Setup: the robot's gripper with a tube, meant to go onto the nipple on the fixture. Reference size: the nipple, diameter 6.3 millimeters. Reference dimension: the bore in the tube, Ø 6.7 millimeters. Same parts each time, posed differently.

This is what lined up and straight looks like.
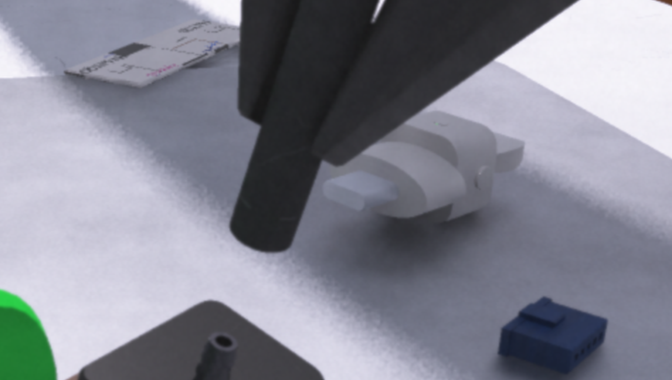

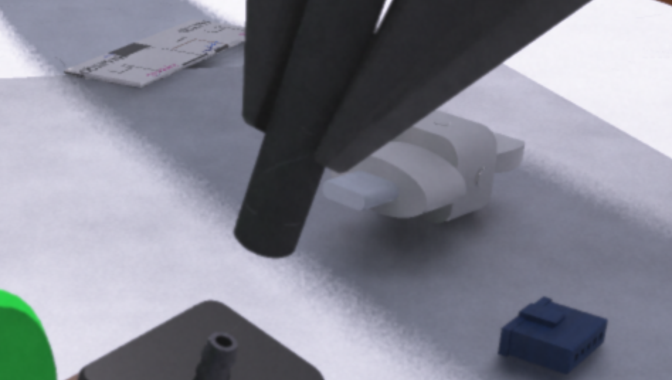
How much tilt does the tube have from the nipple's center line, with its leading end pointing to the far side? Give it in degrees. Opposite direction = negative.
0

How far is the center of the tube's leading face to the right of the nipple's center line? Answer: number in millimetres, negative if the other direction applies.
0.9

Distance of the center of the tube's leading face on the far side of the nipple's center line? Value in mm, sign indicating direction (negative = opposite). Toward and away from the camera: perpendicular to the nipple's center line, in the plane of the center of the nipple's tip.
2.1
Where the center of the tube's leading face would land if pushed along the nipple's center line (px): x=230, y=336

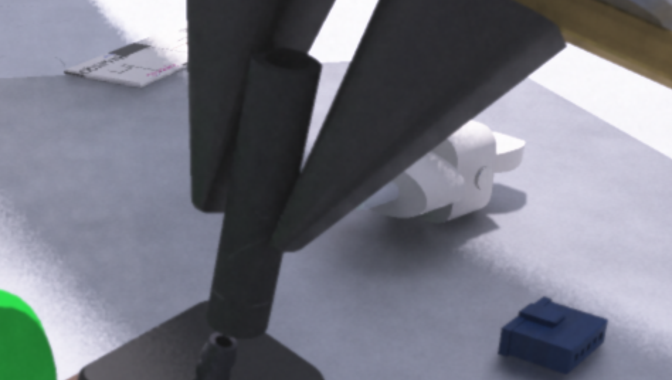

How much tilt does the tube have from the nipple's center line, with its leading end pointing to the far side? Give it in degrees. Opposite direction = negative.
-2

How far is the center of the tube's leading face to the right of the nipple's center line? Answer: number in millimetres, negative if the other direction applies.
1.0

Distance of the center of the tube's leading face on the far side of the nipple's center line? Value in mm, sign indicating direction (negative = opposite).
-0.6
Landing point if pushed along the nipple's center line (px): x=228, y=345

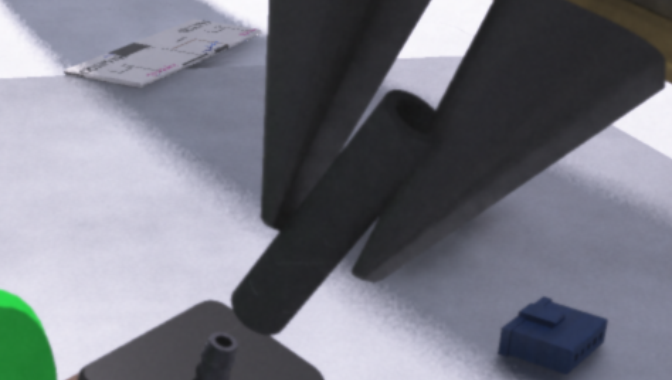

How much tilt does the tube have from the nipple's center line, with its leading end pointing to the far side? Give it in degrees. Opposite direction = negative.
8

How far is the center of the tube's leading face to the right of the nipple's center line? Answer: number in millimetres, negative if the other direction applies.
3.7
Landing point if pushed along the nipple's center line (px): x=244, y=346

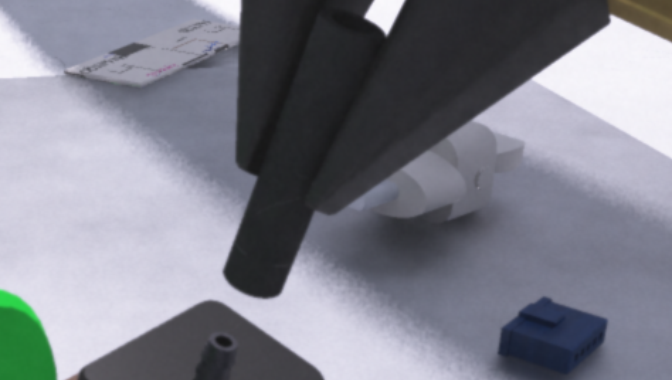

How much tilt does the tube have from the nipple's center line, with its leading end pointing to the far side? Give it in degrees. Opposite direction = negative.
-5

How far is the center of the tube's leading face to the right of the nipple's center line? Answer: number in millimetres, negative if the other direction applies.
1.2

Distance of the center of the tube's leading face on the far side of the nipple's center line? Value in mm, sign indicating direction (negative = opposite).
3.2
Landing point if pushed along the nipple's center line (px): x=234, y=333

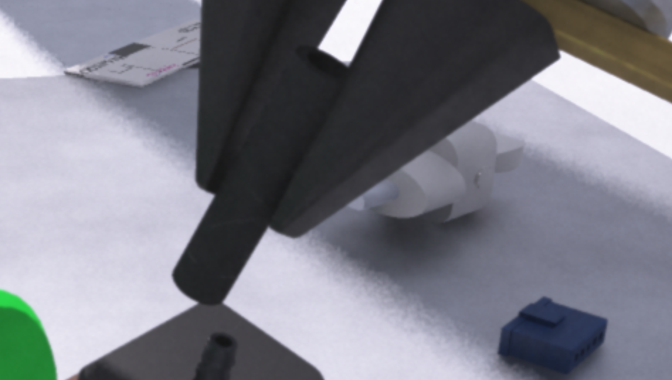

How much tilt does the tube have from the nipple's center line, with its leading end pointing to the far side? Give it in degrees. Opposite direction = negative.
-2

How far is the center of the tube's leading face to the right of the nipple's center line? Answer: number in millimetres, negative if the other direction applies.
-7.1

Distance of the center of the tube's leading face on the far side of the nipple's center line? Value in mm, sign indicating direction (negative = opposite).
9.9
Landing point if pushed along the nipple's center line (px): x=194, y=296

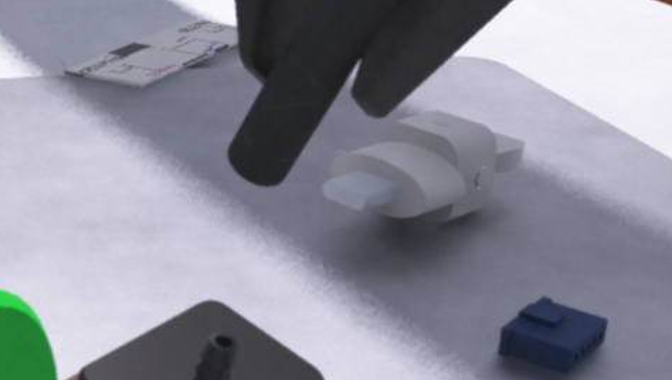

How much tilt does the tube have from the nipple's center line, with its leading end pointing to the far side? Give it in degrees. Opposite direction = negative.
13

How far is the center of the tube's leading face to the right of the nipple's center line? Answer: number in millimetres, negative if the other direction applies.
-4.2

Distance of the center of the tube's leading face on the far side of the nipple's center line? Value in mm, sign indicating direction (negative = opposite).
9.3
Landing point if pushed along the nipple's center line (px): x=210, y=303

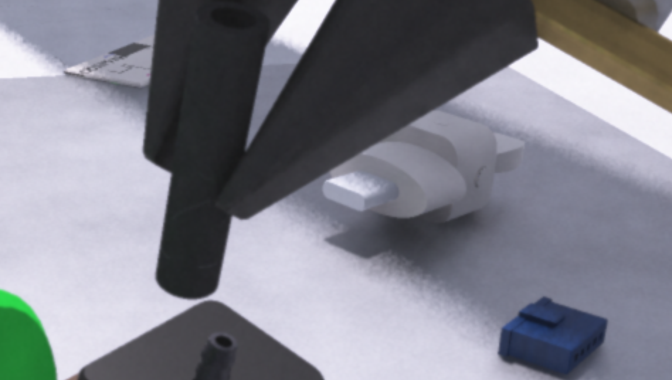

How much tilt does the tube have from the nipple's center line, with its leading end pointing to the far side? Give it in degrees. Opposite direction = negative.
2

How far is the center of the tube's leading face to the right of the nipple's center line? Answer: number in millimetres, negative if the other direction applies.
-9.0

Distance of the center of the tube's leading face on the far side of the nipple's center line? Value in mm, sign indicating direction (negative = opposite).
-2.4
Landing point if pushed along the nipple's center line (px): x=170, y=332
